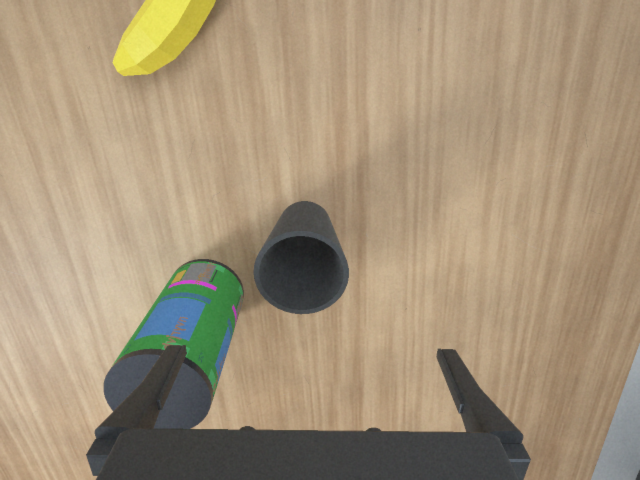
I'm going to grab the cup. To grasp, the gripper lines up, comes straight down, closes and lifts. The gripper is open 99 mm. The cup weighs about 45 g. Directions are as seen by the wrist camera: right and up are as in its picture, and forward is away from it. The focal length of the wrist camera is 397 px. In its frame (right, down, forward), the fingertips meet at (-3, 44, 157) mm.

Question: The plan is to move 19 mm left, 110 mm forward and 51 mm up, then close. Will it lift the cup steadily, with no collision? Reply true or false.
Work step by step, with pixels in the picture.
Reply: Open fingertips: (213, 227) and (360, 229)
Their height above the table: 61 mm
Way in: clear.
The fingers overlap it by 22 mm from their tips.
They meet a corner or a slope.
That's too steep for friction to hold.
Answer: false

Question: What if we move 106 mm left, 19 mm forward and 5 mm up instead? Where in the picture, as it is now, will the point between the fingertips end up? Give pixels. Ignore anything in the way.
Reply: (74, 328)

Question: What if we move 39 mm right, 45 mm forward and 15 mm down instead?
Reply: (390, 356)

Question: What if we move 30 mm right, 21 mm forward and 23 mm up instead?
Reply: (379, 285)

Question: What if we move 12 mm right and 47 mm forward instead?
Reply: (337, 325)
